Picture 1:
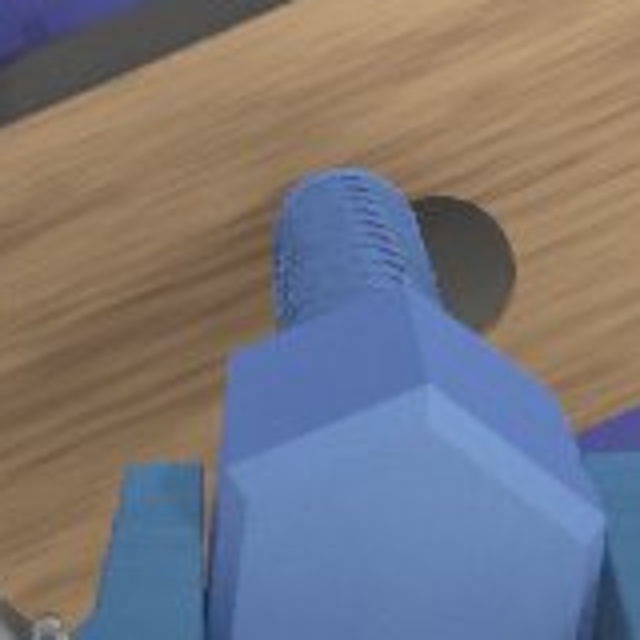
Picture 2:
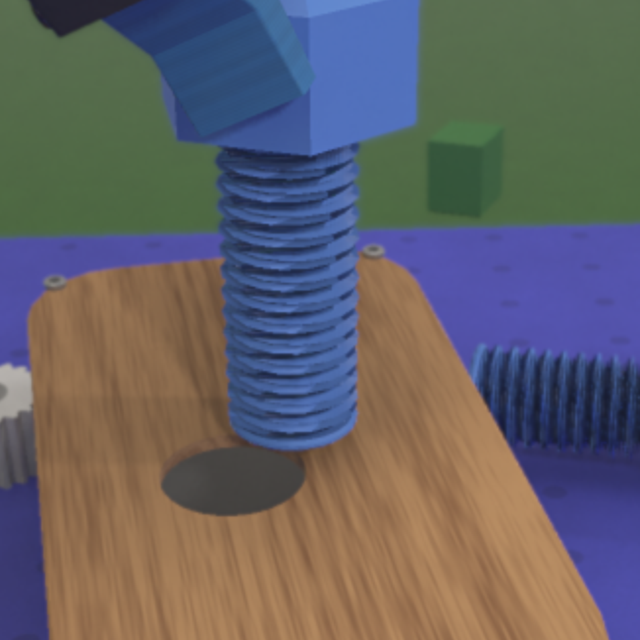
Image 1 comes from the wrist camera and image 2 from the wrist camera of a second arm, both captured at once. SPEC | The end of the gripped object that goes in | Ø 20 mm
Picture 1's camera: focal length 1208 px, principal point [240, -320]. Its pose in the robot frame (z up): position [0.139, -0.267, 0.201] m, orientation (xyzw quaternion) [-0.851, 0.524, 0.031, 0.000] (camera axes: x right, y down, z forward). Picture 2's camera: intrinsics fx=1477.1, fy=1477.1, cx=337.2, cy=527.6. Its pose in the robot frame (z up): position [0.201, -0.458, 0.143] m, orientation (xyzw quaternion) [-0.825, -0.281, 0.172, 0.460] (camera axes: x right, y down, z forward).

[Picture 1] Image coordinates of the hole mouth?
[437, 274]

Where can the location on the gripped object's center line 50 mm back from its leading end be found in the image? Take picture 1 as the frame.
[384, 486]

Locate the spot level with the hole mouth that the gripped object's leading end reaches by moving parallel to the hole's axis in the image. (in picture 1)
[344, 230]

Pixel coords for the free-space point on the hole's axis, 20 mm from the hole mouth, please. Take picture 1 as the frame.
[468, 356]

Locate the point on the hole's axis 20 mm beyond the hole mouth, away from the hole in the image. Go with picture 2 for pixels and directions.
[225, 353]

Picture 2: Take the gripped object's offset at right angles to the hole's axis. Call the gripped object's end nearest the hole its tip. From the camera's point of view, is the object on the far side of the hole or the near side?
The far side

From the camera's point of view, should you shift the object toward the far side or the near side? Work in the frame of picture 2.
The near side

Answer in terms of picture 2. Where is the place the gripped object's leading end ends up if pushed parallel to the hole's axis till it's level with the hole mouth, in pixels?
[293, 432]

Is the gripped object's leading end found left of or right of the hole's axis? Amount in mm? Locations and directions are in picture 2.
Right, 9.3 mm

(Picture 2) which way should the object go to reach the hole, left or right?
left

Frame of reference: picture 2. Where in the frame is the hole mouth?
[232, 473]

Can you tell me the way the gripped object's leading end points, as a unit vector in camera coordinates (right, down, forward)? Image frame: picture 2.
[0.00, 0.83, 0.55]

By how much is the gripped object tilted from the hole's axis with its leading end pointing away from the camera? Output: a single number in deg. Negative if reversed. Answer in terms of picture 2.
-2

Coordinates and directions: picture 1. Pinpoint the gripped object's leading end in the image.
[345, 237]

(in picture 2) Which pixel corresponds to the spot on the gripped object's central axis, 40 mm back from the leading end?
[287, 164]

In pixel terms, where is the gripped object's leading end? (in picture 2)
[293, 420]
